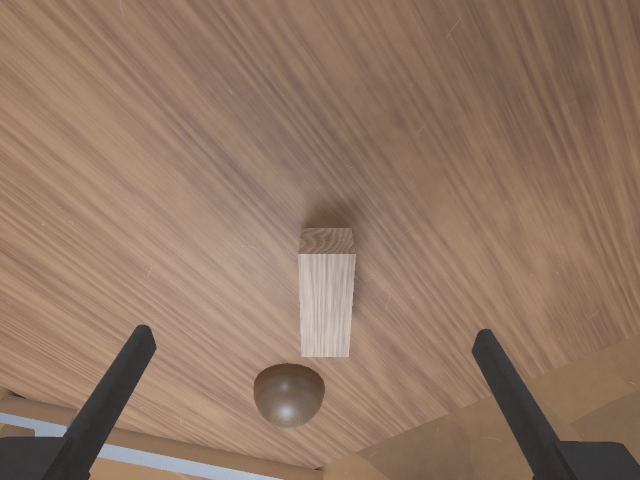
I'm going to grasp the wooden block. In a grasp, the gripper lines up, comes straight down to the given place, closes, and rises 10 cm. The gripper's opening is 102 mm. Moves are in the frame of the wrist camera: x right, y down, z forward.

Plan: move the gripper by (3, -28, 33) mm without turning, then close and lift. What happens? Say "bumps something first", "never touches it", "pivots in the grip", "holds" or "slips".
holds
